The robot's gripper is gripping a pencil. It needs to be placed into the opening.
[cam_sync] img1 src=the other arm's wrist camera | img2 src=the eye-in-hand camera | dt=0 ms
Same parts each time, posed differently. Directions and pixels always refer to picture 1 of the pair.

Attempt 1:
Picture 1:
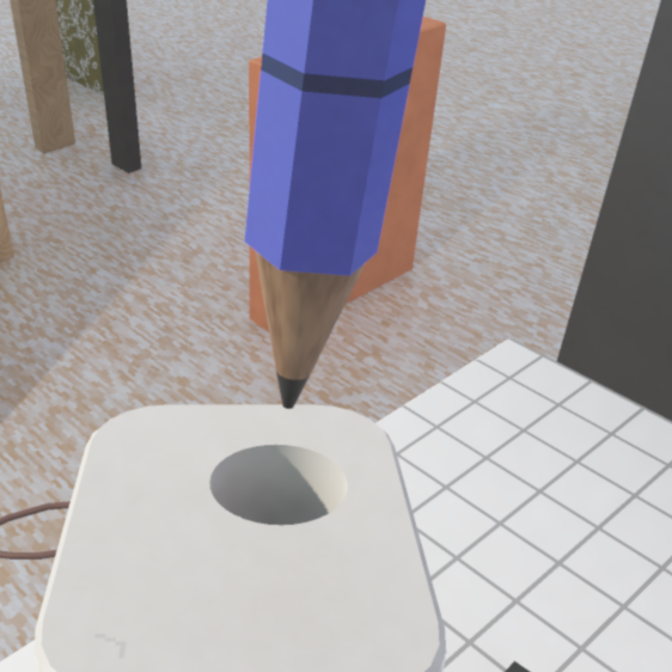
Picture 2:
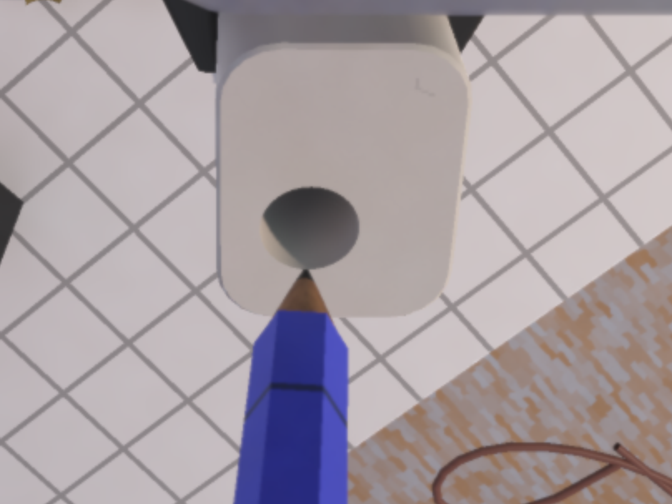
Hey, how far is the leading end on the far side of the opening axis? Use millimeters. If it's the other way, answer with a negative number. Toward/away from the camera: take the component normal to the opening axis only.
2
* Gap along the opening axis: 7 mm

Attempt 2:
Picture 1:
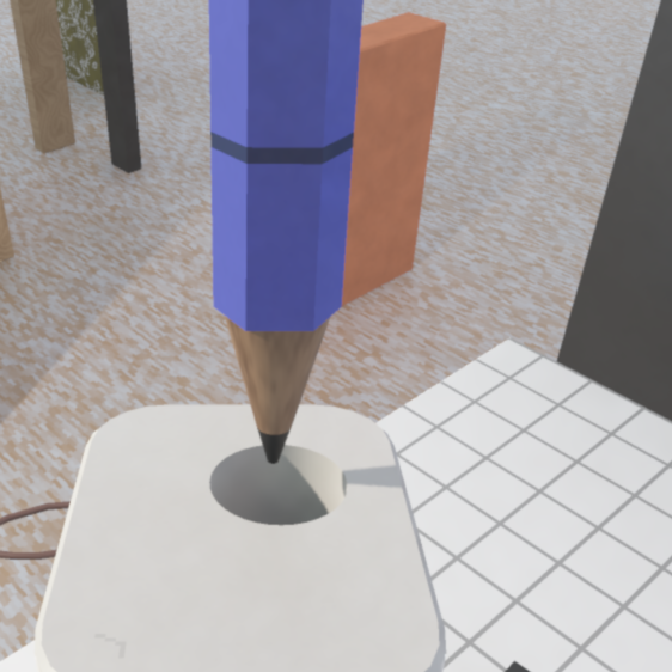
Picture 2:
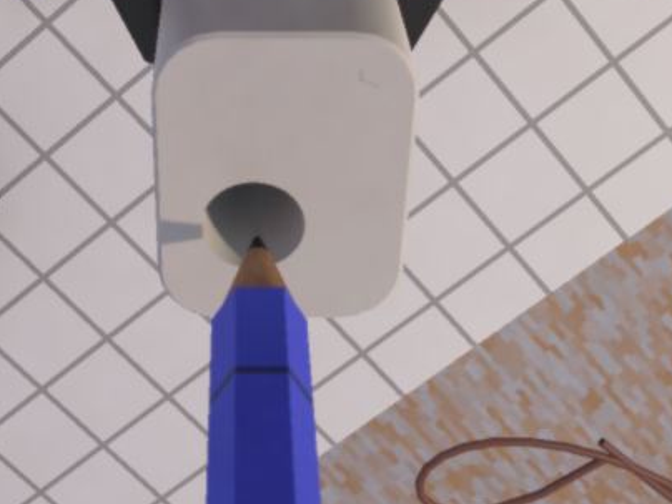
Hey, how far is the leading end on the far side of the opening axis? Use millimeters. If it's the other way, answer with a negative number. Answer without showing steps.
1
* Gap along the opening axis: 2 mm

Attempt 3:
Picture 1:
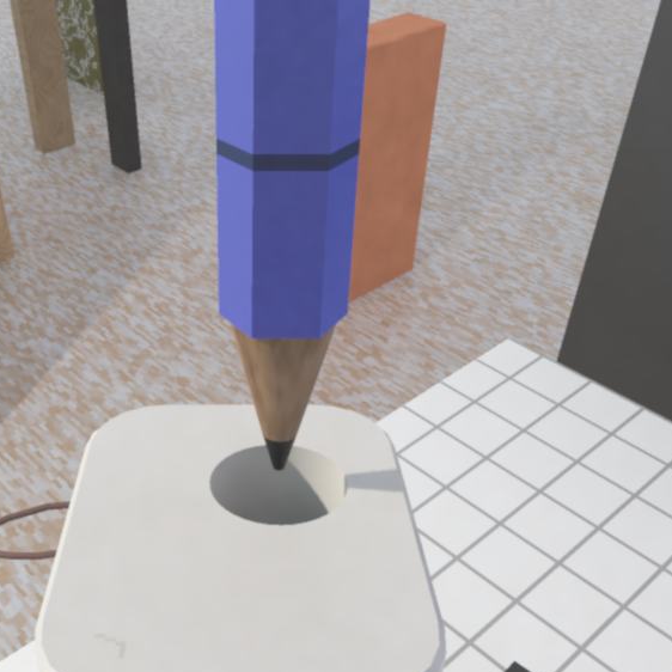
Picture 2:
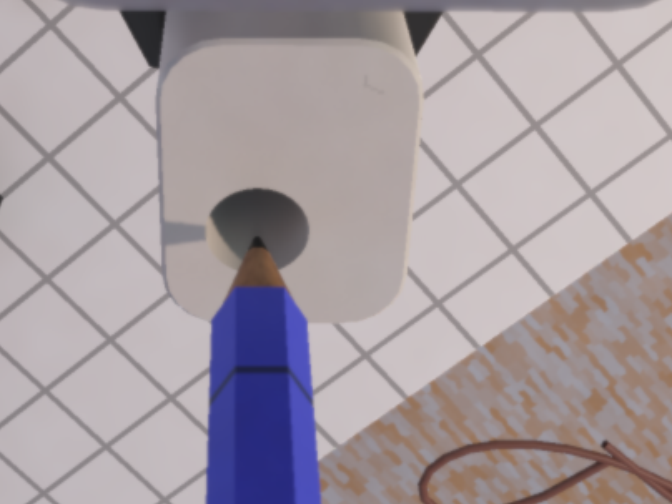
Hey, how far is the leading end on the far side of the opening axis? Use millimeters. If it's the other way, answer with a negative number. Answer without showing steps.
0
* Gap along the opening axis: 2 mm
